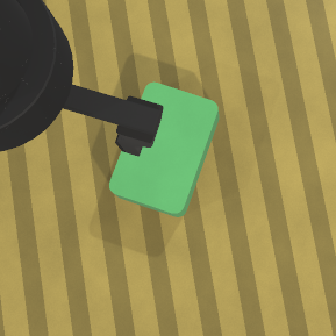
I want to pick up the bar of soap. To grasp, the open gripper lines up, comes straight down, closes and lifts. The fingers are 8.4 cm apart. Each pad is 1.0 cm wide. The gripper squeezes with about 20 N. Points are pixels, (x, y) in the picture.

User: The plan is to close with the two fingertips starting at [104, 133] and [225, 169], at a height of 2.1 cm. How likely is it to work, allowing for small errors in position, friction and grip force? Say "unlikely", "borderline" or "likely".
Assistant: borderline
